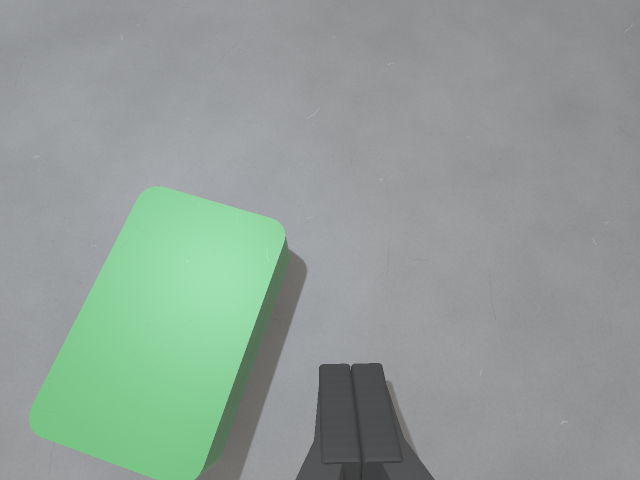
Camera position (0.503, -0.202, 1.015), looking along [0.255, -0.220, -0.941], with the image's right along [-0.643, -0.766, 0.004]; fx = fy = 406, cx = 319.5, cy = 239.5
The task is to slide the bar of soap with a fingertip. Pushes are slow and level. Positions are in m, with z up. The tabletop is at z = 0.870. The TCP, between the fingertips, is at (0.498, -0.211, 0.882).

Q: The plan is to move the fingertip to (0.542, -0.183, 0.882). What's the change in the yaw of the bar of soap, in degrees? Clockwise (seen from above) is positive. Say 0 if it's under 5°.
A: 0
